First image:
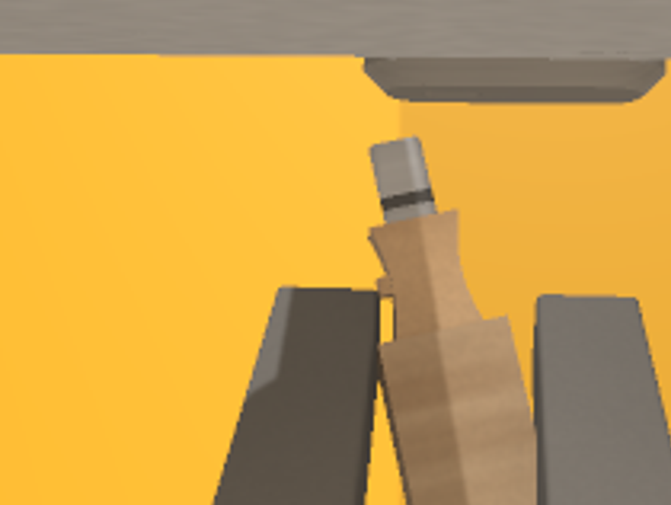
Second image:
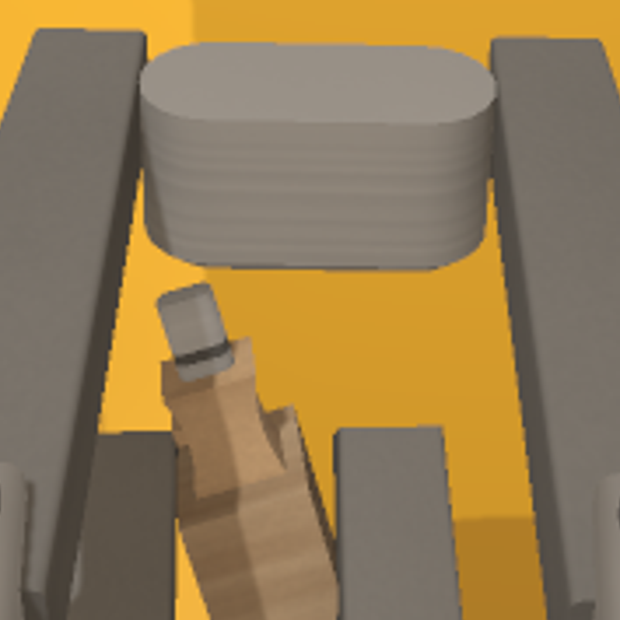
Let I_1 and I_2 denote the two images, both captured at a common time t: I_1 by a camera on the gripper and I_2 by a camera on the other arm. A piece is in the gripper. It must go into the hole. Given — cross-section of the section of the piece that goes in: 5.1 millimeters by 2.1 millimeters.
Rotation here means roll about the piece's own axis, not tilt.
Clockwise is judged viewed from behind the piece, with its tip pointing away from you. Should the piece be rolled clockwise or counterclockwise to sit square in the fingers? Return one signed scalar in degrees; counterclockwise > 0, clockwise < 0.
+5
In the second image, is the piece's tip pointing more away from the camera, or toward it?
toward
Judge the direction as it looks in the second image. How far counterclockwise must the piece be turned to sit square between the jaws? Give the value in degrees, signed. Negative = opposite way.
-5
